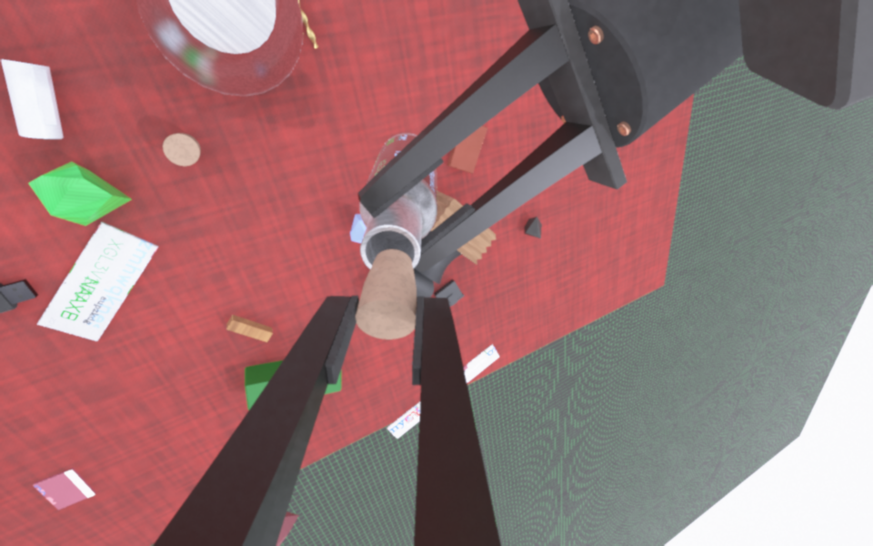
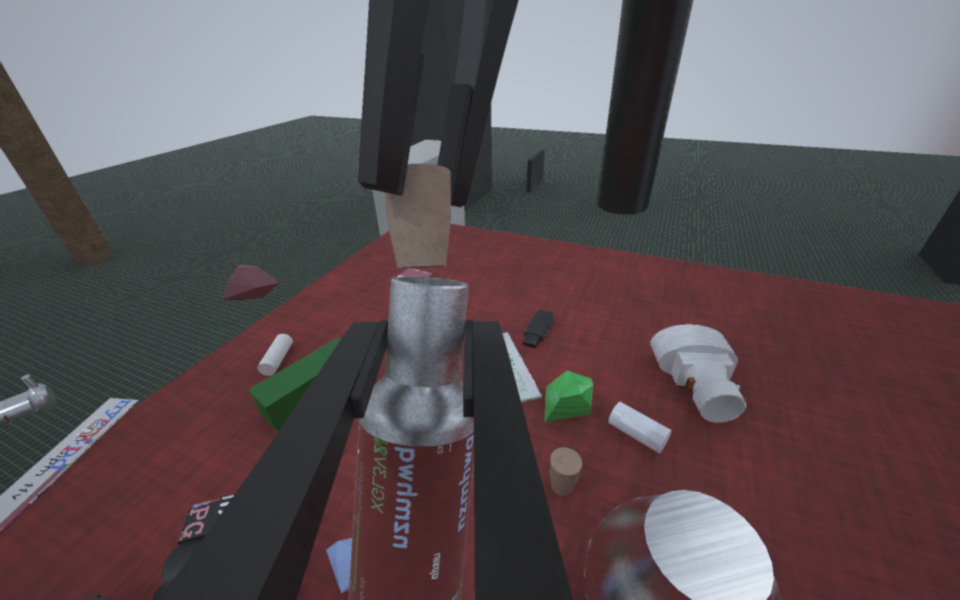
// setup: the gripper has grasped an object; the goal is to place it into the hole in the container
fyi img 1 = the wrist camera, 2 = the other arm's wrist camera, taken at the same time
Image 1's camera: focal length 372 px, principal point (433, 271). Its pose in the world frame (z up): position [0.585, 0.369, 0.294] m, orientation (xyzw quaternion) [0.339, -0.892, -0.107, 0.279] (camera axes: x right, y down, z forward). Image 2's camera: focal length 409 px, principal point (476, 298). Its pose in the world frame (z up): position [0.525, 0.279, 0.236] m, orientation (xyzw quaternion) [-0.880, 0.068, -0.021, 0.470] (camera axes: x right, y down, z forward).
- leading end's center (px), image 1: (393, 263)
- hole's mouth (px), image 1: (390, 252)
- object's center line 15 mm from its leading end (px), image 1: (389, 295)
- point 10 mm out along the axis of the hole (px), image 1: (387, 268)
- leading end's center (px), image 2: (421, 266)
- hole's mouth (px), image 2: (430, 281)
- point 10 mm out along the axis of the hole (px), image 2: (433, 244)
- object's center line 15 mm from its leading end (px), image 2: (418, 211)
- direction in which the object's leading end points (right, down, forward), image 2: [0.05, 1.00, 0.05]
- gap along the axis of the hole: 3.6 mm
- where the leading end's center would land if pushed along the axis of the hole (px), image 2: (420, 280)
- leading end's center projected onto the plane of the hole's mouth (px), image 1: (394, 258)
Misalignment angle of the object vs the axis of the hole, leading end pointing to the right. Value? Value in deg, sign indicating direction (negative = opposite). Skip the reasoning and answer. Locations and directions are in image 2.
7
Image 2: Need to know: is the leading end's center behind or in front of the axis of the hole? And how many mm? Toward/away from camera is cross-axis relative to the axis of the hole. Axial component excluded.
behind, 0.4 mm
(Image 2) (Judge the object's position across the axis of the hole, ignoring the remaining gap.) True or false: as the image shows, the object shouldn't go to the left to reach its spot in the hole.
True
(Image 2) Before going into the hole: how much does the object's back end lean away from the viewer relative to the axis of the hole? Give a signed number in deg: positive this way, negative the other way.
6
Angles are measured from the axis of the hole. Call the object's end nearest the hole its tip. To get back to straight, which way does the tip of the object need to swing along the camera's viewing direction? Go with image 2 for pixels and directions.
Away from the camera
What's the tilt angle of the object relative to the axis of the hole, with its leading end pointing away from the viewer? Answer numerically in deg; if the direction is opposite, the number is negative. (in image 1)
-10
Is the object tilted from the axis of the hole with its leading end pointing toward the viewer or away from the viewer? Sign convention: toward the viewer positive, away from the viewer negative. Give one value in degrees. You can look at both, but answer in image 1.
10
